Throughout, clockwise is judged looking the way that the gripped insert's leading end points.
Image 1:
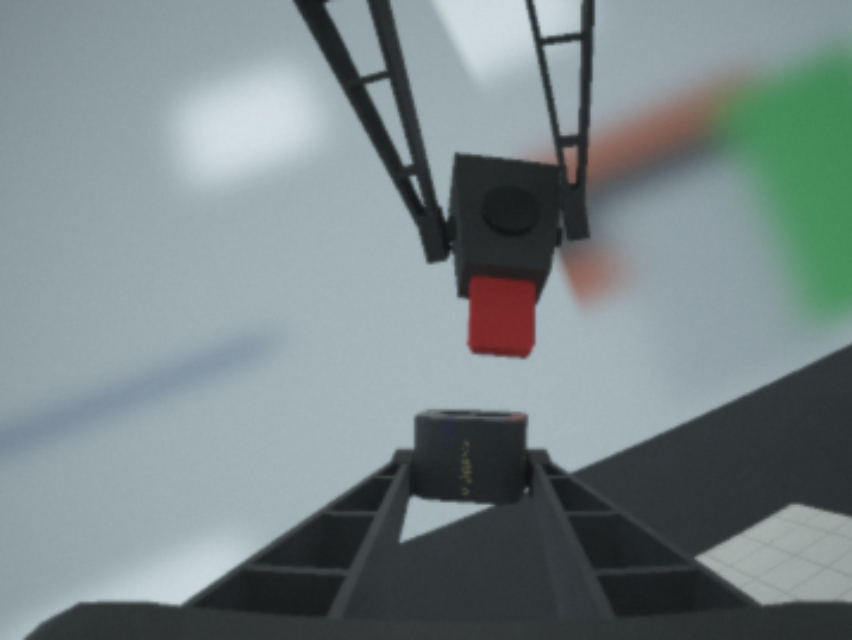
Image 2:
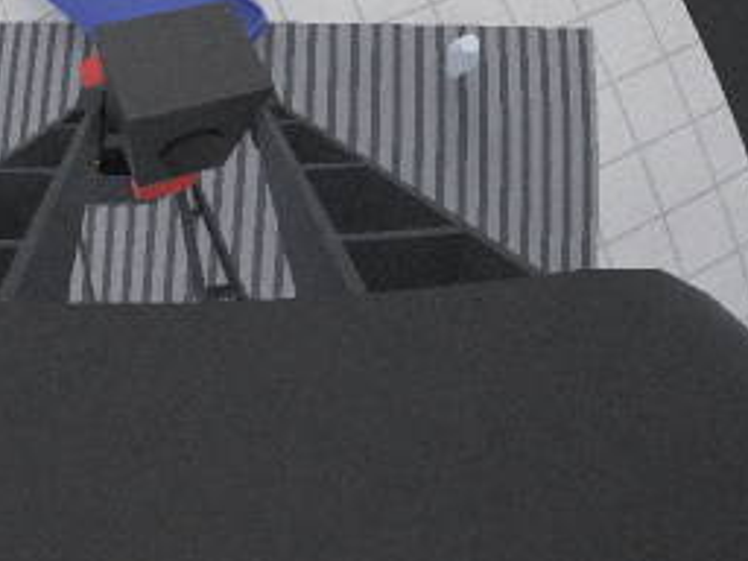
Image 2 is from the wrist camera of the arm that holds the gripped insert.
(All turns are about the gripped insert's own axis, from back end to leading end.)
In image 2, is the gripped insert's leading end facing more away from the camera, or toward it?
away
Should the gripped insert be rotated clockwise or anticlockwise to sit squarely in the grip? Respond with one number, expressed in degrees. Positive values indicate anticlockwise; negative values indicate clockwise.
-19
